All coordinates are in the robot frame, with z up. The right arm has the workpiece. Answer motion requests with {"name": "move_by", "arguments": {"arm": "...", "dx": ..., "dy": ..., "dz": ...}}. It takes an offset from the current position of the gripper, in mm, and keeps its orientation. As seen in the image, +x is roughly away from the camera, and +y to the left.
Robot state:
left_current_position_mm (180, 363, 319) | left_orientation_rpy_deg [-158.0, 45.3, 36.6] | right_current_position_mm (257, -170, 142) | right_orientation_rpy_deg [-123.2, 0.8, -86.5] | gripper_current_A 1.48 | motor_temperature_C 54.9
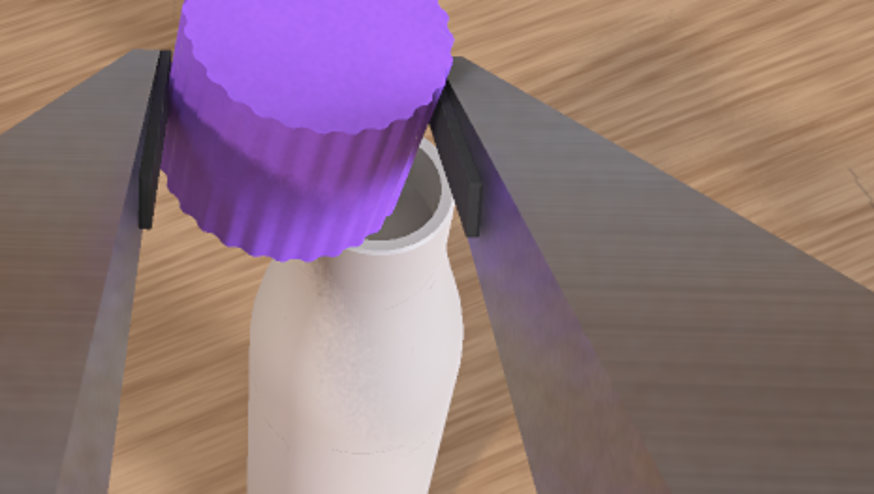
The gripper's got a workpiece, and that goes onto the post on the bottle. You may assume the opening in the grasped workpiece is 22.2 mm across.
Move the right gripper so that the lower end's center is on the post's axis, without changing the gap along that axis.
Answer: {"name": "move_by", "arguments": {"arm": "right", "dx": 18, "dy": -12, "dz": 0}}
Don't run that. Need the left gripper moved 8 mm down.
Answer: {"name": "move_by", "arguments": {"arm": "left", "dx": 0, "dy": 0, "dz": -8}}
